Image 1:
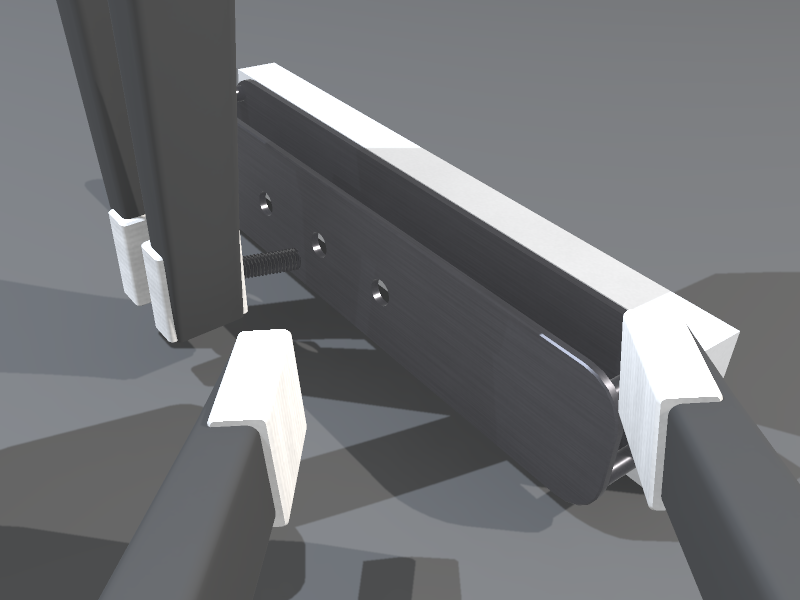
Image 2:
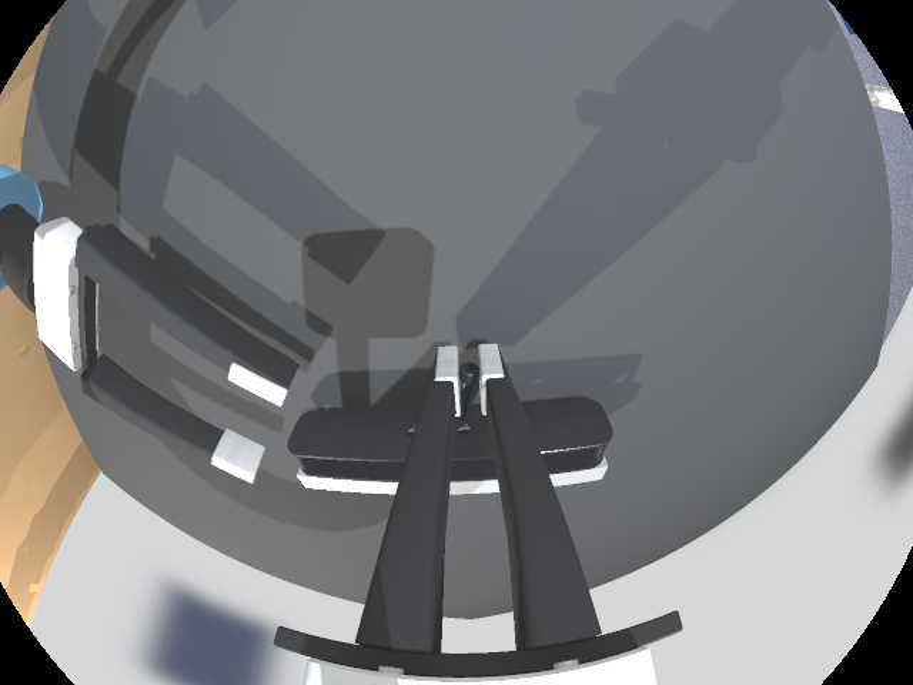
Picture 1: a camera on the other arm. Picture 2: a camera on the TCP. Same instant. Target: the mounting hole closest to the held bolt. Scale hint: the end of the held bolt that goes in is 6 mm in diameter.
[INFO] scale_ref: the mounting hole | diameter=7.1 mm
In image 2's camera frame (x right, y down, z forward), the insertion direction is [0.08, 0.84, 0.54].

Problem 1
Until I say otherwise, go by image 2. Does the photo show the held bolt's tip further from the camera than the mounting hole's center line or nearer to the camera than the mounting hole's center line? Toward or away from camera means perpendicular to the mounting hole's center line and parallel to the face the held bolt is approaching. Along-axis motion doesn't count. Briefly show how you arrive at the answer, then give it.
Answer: Image 2: tip at (460, 417), mounting hole at (464, 429)
Image 1: tip at (296, 258), mounting hole at (318, 244)
Let g be the gap along the axis, d the offset away from image 2's camera, and s the offset to the right in image 2
s ≈ -1.5 mm
In image 2 it looks 5.9 mm out along the axis: 0.66 g + 0.76 d + 0.01 s = 5.9
In image 1 it looks 1.6 mm across the axis (down is positive): 0.84 d - 0.55 s = 1.6
Solving: g = 7.9 mm, d = 0.9 mm
Final answer: further
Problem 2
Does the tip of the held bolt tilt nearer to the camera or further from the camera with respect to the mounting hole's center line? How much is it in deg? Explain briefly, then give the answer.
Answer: Tip at (460, 417)
30 mm back along its center line: (468, 374)
If it were straight, that would be at (456, 372)
The difference has a component of 2.2 px nearer to the camera
At about 1.41 px/mm, that's 2.2 / 1.41 = 1.6 mm
Its rear end leans asin(1.6 / 30) = 3° that way, so its tip points further from the camera
Final answer: further, 3°
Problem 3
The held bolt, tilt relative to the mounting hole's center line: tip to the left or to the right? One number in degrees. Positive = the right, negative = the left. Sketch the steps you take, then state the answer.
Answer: Tip at (460, 417)
30 mm back along its center line: (468, 374)
If it were straight, that would be at (456, 372)
The difference has a component of 12.0 px to the right
At about 2.24 px/mm, that's 12.0 / 2.24 = 5.4 mm
Its rear end leans asin(5.4 / 30) = 10° that way, so its tip points to the left
Final answer: -10
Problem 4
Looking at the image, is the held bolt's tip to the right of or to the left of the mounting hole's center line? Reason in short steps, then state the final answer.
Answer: Tip at (460, 417), mounting hole at (464, 429)
Gap along the axis ≈ 7.9 mm
Pushed straight in, it lands at (461, 428)
Its miss has a component of 2.9 px to the left
Scale that way ≈ 1.91 px/mm
Offset = 2.9 / 1.91 = 1.5 mm
Final answer: left
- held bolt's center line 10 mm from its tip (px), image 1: (260, 264)
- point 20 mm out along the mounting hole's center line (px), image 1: (253, 266)
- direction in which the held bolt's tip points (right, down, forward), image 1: [0.88, -0.18, 0.44]
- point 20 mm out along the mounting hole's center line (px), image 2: (462, 402)
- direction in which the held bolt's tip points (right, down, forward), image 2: [-0.10, 0.81, 0.57]
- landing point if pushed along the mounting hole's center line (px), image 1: (322, 250)
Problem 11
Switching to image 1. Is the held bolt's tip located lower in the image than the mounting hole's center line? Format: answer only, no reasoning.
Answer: yes
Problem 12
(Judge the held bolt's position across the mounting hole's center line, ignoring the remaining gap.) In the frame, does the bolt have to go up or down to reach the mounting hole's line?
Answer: It has to go up in the frame.
